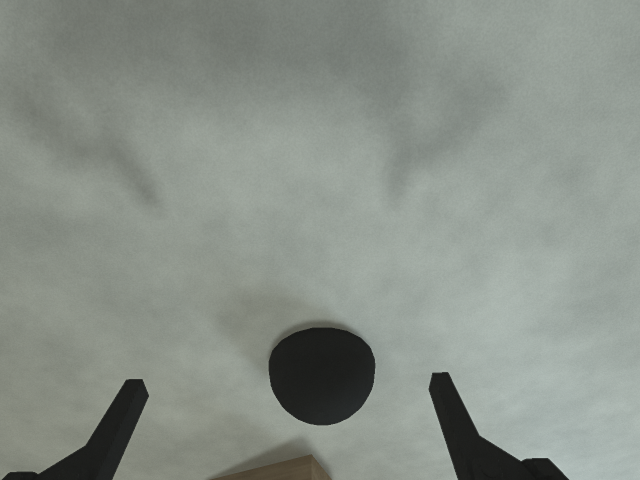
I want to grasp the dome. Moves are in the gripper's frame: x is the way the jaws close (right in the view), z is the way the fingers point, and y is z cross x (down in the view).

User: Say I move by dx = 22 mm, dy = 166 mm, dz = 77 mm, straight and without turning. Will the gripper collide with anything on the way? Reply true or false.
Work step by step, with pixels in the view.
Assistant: Path of the gripper's tip: (289, 384) to (332, 435)
Height above the table: 66 mm to -10 mm
After 160 mm, a finger hits the table at (400, 427).
Answer: true

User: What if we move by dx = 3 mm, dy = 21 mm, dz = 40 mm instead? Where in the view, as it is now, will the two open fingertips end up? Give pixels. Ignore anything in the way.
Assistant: (196, 344) and (406, 339)

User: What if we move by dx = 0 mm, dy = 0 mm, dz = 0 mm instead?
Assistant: (146, 387) and (430, 381)

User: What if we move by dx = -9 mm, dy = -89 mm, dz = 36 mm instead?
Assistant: (88, 106) and (412, 102)

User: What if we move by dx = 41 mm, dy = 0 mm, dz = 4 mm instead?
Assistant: (261, 376) and (536, 370)

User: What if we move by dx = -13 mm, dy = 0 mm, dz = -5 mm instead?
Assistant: (102, 400) and (397, 393)

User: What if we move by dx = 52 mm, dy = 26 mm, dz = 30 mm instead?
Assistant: (296, 364) and (511, 359)
